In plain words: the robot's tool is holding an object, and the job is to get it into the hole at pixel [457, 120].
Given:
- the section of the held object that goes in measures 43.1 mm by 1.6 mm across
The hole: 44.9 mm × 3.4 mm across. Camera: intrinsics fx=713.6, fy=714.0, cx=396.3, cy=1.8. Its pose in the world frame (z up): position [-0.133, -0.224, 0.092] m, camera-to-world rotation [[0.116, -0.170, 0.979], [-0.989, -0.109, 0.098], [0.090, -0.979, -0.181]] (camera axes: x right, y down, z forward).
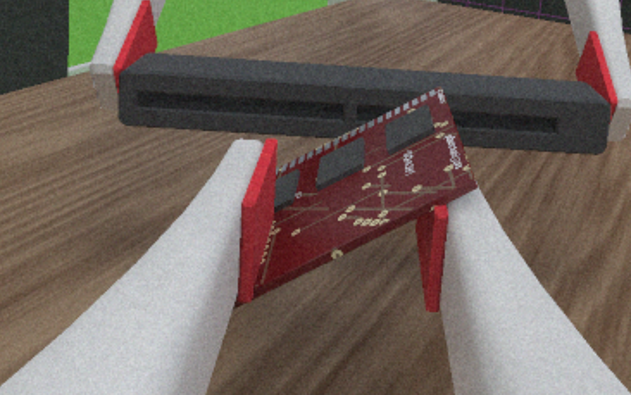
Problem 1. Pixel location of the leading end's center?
(349, 135)
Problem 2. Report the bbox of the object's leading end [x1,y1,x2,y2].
[256, 86, 442, 184]
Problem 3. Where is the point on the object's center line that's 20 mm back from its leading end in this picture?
(346, 174)
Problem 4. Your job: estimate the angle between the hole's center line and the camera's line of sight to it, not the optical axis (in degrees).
20 deg
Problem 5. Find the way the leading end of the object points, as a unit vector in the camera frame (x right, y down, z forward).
[-0.04, -0.16, 0.99]
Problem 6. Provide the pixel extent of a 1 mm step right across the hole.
4.5
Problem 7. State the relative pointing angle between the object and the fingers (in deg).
1 deg
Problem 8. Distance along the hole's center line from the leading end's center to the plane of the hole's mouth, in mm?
10.0 mm
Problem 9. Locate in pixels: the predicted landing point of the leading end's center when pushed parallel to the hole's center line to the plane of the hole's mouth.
(350, 119)
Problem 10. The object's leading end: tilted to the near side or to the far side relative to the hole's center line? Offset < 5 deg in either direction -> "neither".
neither
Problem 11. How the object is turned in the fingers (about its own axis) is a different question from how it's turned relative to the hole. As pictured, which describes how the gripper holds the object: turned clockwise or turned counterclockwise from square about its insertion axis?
It's held turned counterclockwise from square.
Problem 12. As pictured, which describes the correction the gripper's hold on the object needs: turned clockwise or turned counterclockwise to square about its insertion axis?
It needs to be turned clockwise.
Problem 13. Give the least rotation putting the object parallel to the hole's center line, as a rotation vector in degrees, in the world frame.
[0, 0, 0]
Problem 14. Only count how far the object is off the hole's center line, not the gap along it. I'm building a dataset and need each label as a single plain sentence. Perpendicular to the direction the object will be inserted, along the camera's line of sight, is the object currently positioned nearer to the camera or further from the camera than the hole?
It is positioned nearer to the camera.
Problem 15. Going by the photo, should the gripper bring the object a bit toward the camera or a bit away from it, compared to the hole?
A bit away from the camera, 3.7 mm.
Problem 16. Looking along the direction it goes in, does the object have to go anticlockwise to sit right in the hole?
No
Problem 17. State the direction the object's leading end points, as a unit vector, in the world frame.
[0.99, 0.15, -0.02]
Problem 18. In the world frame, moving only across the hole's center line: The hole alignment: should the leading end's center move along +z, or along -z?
+z
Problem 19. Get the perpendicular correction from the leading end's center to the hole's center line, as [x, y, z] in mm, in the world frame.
[3.6, -23.4, 1.8]
